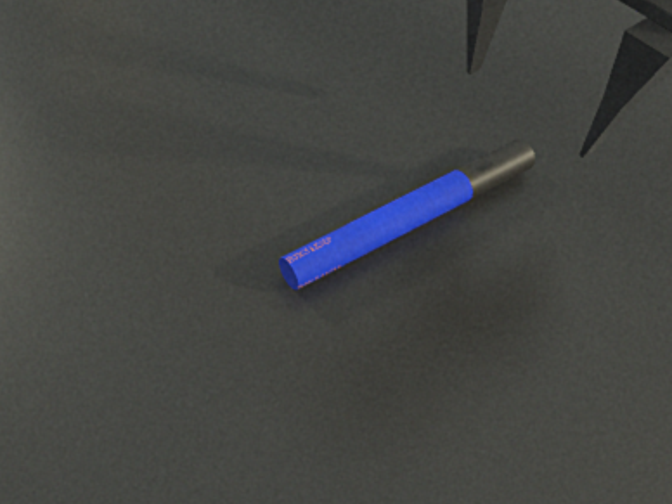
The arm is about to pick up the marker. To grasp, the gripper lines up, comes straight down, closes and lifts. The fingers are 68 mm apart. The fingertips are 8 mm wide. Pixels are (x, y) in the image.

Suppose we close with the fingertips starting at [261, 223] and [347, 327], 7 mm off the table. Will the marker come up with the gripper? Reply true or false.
true
